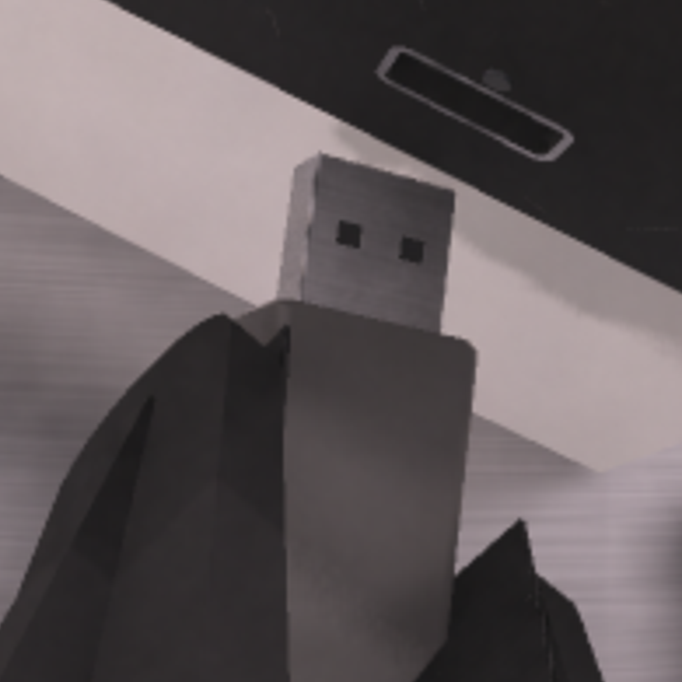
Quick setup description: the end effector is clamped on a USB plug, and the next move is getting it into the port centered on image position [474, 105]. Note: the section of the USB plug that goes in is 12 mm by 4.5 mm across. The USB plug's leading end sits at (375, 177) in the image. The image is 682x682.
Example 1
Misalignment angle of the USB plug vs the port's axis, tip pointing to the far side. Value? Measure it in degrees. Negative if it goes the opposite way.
-3

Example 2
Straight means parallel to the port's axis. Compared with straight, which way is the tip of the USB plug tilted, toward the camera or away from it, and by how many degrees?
Toward the camera, 3°

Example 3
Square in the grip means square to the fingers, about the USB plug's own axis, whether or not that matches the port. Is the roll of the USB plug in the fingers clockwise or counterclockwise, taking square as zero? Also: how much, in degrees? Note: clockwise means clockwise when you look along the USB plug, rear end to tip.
Counterclockwise, 2°

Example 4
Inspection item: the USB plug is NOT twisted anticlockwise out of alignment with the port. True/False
True

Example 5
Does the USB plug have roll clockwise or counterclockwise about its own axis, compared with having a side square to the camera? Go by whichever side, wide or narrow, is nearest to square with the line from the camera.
Clockwise

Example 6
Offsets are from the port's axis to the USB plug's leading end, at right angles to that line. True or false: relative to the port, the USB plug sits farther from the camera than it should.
True

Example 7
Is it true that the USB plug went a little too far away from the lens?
Yes

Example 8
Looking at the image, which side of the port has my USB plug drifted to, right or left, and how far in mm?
Left, 4.3 mm

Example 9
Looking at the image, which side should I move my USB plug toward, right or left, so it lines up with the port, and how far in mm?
Right, 4.3 mm

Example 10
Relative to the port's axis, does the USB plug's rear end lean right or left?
Right

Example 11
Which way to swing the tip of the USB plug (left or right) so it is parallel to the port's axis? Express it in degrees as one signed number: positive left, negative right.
-17

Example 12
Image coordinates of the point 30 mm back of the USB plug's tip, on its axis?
(327, 567)

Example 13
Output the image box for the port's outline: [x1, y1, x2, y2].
[383, 49, 567, 157]

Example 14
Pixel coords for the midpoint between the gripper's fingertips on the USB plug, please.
(323, 503)

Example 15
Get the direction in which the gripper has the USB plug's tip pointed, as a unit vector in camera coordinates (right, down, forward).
[0.12, -0.92, 0.37]

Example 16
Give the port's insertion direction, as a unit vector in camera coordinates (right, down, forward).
[0.40, -0.82, 0.41]

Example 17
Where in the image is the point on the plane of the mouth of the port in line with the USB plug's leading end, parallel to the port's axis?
(385, 156)

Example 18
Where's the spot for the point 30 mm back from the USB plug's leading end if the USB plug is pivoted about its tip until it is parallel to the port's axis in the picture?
(210, 531)

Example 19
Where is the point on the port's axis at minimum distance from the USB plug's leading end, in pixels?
(463, 128)
